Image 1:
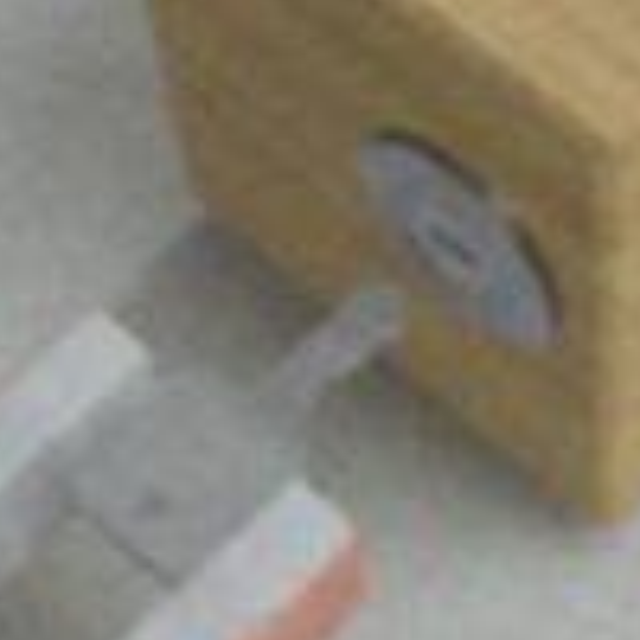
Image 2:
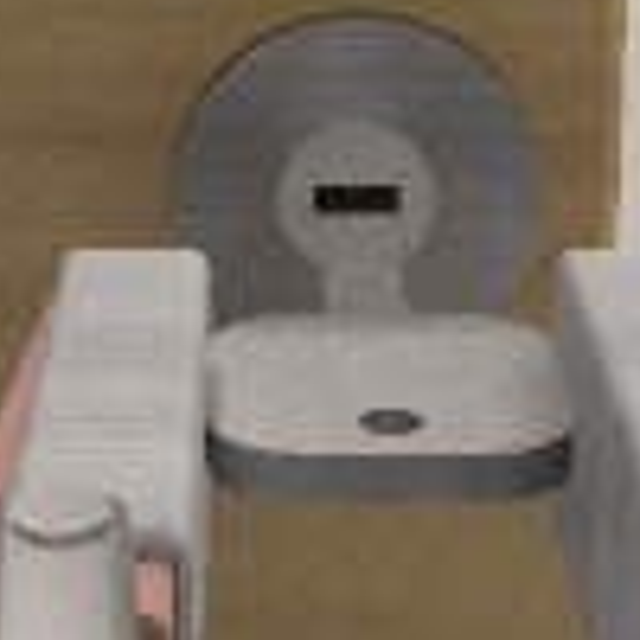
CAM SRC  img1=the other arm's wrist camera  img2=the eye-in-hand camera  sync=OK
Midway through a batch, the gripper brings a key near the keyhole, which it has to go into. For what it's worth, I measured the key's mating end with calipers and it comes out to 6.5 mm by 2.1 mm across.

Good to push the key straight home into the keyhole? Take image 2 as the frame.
Yes. It's lined up and straight, so push it straight in.

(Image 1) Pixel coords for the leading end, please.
(402, 292)

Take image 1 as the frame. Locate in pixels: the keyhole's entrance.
(452, 246)

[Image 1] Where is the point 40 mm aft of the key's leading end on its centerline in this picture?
(144, 528)

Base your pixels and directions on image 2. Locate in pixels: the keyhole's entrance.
(356, 199)

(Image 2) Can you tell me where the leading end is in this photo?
(360, 233)

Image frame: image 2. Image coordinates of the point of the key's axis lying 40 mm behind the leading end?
(391, 457)

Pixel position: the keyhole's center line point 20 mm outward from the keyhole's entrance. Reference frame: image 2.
(369, 288)

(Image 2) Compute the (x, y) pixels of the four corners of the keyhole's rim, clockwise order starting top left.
(313, 184), (400, 184), (399, 214), (313, 214)

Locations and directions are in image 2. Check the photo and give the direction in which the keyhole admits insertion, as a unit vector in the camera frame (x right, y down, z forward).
[0.00, -0.23, 0.97]

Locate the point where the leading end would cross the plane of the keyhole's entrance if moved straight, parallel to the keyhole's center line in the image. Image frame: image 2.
(356, 199)

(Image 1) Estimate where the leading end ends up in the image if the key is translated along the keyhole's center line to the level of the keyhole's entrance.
(452, 246)
